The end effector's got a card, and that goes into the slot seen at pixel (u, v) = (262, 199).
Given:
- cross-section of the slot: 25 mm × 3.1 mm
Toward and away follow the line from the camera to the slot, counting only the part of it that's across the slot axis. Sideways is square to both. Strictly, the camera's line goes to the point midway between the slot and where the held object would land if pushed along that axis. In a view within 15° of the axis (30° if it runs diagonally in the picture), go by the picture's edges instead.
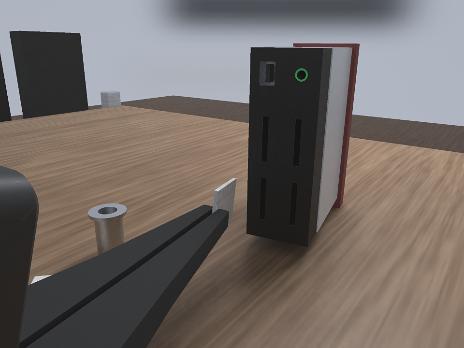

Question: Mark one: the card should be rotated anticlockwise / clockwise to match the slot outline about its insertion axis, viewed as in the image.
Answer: anticlockwise

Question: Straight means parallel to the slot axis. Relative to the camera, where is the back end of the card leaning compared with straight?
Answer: Toward the camera

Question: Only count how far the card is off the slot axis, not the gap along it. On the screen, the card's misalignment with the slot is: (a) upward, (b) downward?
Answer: (a) upward

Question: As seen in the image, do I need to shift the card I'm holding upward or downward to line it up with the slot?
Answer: downward

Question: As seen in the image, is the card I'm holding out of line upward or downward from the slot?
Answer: upward

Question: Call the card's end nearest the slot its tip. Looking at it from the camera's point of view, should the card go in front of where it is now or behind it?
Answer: front

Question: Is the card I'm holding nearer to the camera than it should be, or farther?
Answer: It's farther than it should be.
